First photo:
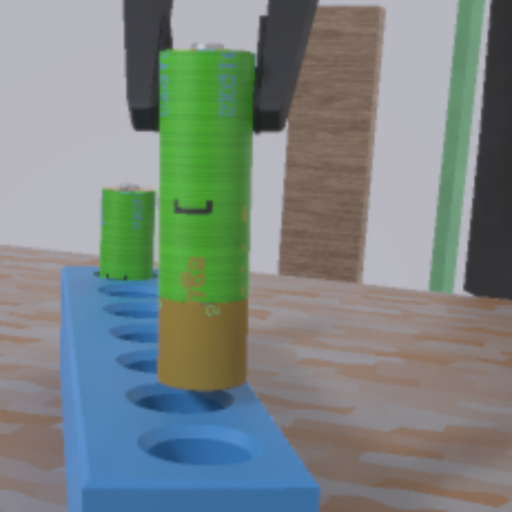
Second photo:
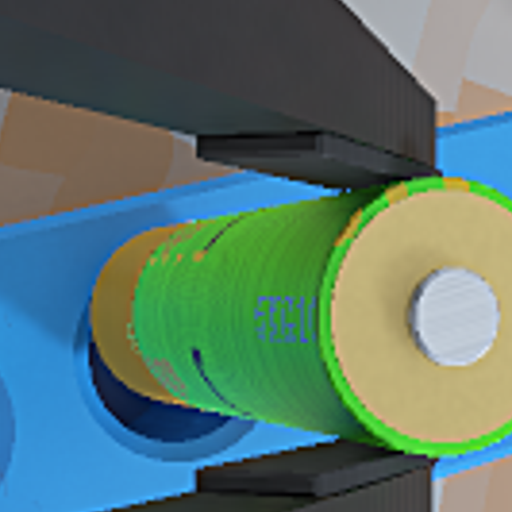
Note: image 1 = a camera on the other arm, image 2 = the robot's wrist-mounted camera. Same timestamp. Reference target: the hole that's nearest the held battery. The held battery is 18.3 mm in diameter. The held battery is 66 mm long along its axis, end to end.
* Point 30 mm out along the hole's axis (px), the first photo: [186, 252]
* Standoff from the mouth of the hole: 3.5 mm
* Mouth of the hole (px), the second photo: [180, 355]
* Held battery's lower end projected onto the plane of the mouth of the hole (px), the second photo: [167, 315]
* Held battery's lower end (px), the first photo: [202, 381]
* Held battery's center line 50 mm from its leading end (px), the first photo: [206, 131]
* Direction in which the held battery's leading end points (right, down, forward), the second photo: [-0.39, -0.02, 0.92]
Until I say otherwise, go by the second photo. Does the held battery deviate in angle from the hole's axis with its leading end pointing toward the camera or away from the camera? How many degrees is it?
Away, 1°
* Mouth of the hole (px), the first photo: [179, 397]
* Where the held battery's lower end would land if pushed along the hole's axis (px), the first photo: [201, 397]
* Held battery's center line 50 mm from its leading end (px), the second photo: [360, 315]
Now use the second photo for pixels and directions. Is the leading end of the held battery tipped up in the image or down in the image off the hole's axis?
Up
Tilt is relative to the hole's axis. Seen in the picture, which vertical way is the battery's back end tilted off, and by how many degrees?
Down, 2°
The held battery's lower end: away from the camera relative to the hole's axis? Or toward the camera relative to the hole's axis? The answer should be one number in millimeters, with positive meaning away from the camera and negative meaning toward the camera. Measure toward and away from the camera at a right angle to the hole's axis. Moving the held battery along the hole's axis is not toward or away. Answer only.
-1.1
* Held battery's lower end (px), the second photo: [176, 313]
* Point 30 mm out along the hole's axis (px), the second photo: [277, 352]
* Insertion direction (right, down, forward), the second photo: [-0.41, 0.02, 0.91]
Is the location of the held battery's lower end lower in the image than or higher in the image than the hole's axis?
Higher
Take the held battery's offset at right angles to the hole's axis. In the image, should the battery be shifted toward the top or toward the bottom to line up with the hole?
Toward the bottom
